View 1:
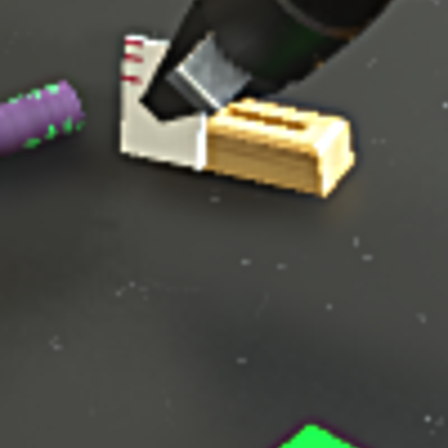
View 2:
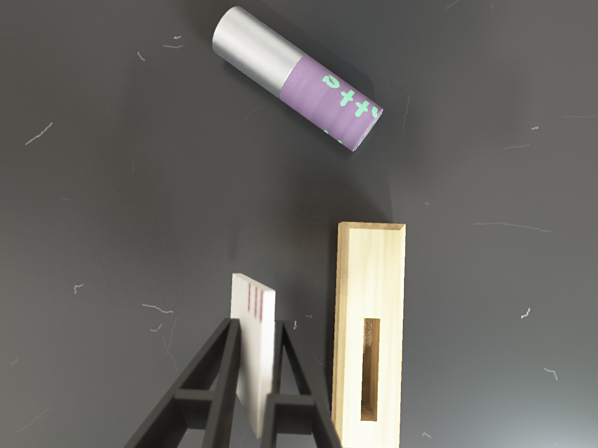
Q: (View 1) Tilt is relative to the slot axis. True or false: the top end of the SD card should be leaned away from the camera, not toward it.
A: False
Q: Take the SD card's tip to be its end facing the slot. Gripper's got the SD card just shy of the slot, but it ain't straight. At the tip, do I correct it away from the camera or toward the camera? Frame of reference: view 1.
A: Away
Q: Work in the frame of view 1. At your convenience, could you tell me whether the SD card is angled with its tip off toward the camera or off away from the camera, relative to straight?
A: Toward
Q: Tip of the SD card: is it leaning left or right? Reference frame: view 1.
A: Left.
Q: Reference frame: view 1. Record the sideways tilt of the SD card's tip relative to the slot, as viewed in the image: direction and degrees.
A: Left, 11°
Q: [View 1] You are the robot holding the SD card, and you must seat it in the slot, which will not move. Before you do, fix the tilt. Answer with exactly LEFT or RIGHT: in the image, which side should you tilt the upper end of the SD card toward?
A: LEFT
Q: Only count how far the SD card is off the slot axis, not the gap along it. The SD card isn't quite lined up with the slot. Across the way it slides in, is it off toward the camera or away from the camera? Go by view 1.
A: toward
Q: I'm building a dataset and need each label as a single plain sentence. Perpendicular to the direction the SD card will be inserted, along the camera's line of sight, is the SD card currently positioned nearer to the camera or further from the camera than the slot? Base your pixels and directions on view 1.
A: It is positioned nearer to the camera.
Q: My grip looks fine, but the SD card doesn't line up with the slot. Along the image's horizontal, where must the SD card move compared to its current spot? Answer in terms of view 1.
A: To the right of it.
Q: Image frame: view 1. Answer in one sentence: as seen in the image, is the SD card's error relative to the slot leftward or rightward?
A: Its error is leftward.
